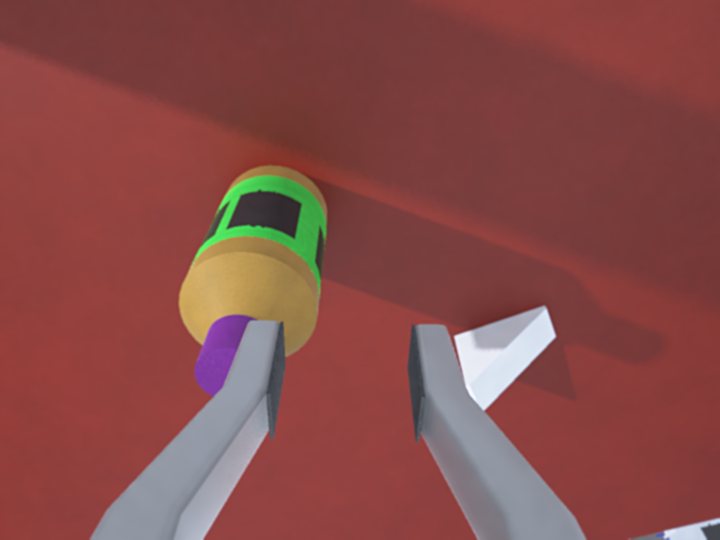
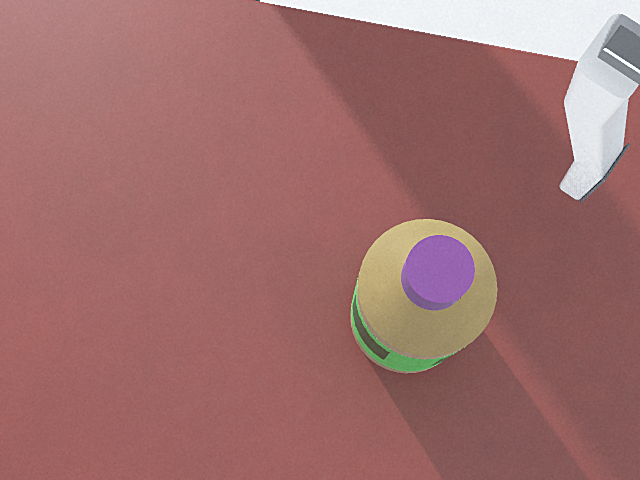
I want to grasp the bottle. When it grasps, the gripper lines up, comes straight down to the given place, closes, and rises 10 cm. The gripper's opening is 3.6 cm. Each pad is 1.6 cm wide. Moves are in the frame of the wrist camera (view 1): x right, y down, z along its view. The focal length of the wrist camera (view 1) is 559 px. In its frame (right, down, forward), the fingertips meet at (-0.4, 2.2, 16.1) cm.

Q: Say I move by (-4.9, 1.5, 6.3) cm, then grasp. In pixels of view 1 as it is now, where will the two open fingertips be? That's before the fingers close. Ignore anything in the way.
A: (183, 360) and (273, 362)

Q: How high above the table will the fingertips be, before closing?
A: 13.6 cm

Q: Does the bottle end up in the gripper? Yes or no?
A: Yes

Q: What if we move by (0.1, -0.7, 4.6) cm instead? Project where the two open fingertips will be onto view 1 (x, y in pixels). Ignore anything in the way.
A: (304, 307) and (401, 310)

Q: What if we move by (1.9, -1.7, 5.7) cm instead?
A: (352, 281) and (444, 284)

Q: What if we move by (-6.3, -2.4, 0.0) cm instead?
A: (66, 259) and (192, 262)

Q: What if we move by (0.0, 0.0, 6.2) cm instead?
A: (305, 322) and (395, 324)

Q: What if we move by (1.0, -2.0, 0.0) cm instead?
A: (318, 274) and (443, 277)

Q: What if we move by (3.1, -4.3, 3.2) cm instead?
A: (386, 207) and (490, 210)

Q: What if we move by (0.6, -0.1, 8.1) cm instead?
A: (324, 317) and (407, 319)

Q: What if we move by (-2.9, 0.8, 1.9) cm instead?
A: (201, 359) and (313, 361)
